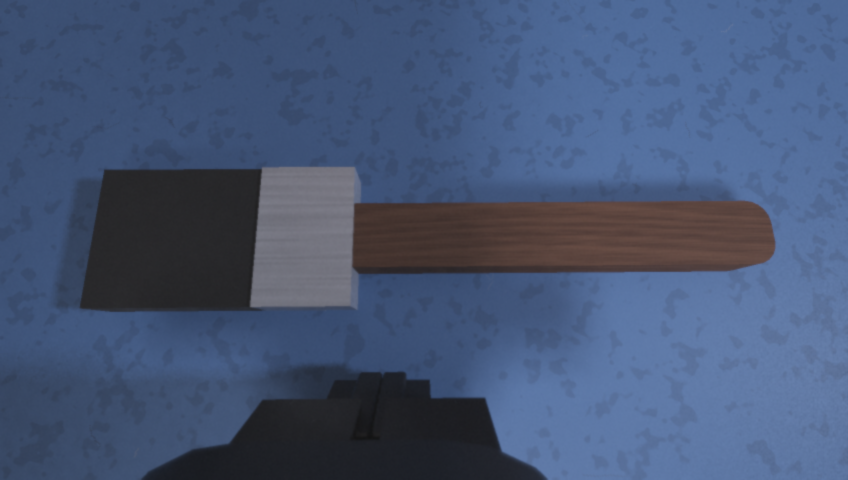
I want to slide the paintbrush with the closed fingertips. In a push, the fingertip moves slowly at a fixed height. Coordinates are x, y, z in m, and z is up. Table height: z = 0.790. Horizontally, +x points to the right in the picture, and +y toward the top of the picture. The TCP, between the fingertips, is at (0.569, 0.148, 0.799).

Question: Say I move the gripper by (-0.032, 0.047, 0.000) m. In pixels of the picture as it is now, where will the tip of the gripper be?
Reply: (271, 238)

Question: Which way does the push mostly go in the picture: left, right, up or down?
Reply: up

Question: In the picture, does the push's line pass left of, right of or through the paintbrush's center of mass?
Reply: Left of it

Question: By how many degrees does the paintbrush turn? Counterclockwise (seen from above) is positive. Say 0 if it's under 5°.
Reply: -16

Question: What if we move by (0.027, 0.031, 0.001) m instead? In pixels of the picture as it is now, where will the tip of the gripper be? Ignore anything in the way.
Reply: (484, 294)
